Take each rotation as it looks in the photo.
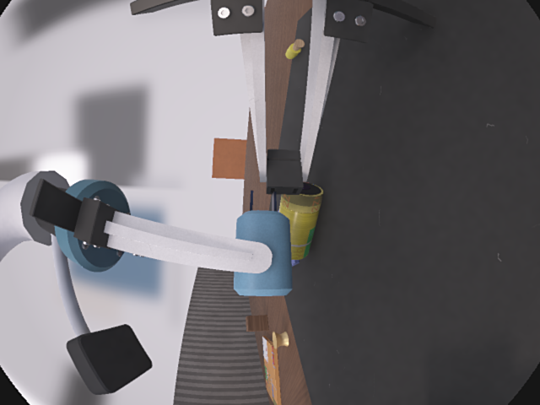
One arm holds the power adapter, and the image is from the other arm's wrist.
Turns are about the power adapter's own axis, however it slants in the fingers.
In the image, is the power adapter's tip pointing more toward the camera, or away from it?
away
